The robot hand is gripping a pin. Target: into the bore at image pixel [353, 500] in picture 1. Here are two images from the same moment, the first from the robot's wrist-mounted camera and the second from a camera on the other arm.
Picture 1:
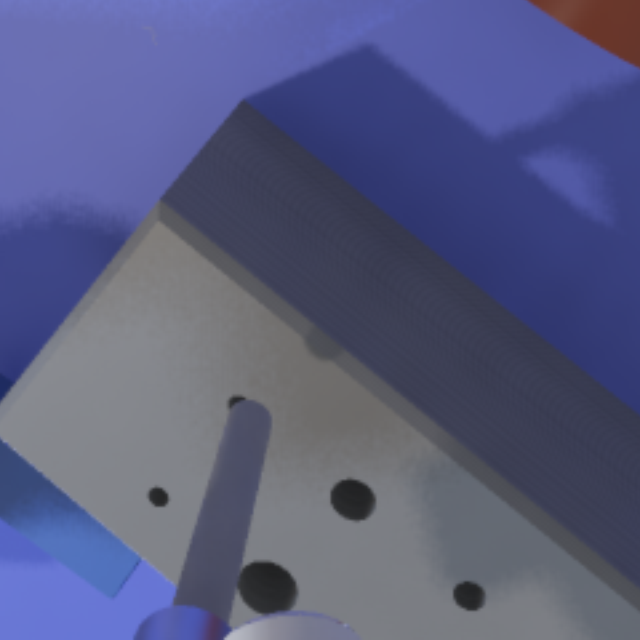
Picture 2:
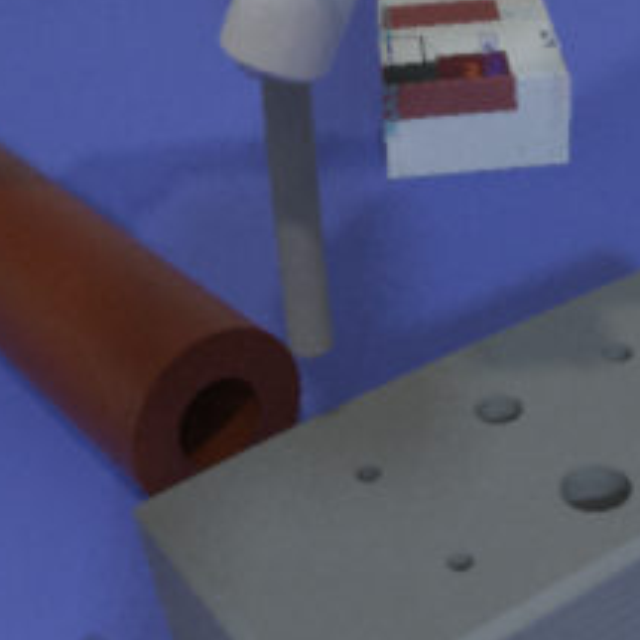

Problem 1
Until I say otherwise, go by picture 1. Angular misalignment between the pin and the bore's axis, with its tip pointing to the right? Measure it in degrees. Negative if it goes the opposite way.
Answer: -4
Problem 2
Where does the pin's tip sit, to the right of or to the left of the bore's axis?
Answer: left
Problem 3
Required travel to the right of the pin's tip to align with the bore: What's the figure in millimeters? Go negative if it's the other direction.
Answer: 14
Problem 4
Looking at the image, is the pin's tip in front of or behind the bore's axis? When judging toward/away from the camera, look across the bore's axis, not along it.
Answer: in front
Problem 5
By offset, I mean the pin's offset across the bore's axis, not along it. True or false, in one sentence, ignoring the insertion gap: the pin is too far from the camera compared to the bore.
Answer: False, it is not too far from the camera.
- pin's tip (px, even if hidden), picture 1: (250, 417)
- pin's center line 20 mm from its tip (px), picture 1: (218, 543)
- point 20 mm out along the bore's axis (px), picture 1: (330, 625)
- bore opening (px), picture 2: (498, 409)
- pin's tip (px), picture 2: (311, 349)
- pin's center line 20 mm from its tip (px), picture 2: (293, 180)
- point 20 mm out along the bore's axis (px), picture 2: (491, 261)
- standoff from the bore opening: 13 mm
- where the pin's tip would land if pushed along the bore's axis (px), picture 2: (326, 440)
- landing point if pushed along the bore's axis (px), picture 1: (273, 357)
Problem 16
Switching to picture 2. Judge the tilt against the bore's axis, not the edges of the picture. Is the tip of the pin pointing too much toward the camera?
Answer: Yes
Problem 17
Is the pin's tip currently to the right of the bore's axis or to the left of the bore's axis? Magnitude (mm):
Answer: 20 mm left
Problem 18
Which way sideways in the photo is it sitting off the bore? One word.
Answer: left
